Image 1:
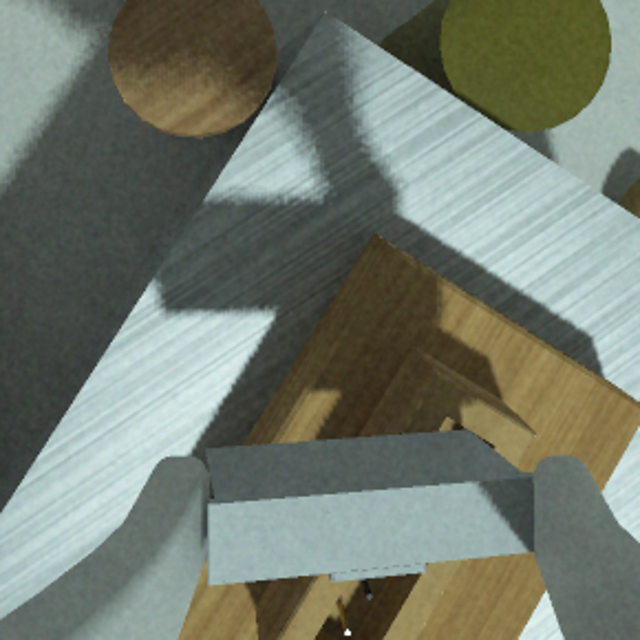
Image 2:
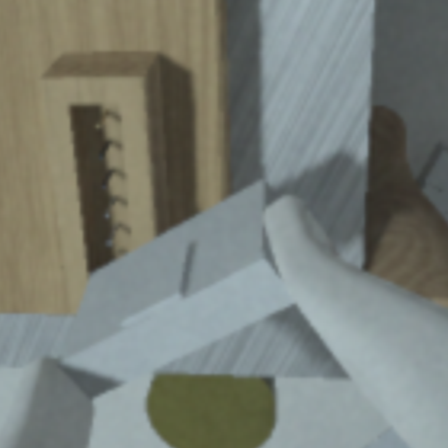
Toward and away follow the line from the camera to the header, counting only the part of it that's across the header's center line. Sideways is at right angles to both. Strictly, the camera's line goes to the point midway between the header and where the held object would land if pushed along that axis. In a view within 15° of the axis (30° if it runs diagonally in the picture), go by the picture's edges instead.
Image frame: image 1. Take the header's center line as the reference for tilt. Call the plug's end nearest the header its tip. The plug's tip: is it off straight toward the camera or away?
Away, by 3°.
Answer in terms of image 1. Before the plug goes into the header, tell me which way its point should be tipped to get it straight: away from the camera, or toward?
Toward
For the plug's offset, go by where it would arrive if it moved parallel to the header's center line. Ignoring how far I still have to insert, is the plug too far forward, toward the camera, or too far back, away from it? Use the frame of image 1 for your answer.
It's too far forward.
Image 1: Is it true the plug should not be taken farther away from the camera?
No
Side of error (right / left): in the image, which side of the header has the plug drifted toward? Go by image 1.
Left
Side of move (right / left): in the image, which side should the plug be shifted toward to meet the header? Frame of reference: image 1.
Right
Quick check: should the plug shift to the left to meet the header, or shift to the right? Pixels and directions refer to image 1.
It should shift to the right.
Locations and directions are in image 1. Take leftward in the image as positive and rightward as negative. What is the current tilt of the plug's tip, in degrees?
4°
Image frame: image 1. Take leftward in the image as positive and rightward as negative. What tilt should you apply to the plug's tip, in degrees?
-4°
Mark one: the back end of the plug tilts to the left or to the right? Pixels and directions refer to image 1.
right
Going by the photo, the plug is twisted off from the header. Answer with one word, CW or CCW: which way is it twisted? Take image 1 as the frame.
CW
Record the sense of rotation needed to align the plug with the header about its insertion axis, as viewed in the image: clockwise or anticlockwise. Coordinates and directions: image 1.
anticlockwise
